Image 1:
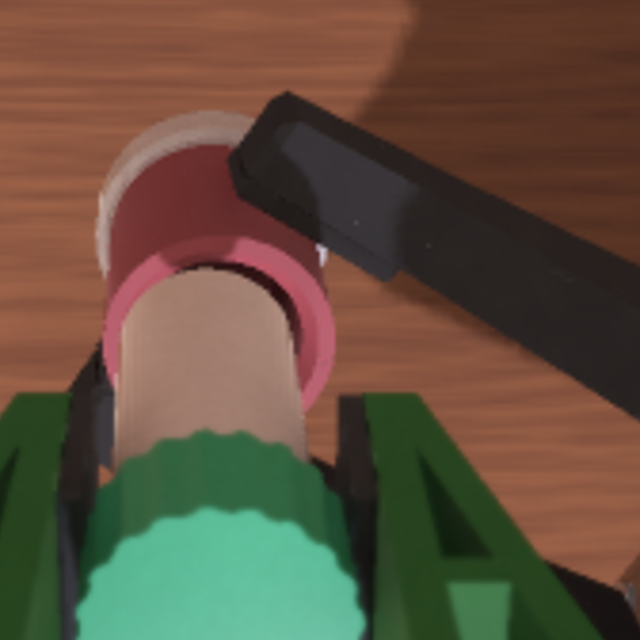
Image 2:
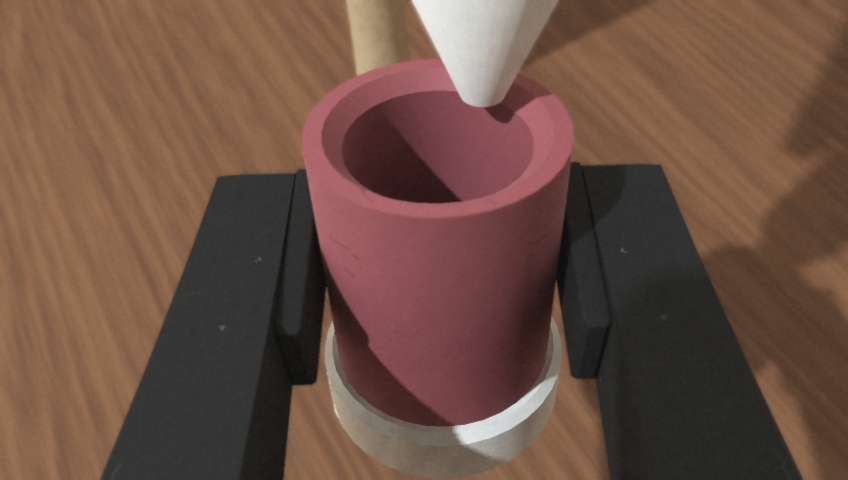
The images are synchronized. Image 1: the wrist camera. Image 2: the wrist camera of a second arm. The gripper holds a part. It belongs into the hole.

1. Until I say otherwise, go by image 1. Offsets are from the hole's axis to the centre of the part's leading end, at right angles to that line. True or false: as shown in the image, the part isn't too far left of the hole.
False

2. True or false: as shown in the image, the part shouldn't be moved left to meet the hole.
True

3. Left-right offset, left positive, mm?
1 mm

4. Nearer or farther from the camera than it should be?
nearer

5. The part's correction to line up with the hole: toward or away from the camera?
Away

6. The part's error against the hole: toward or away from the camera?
Toward
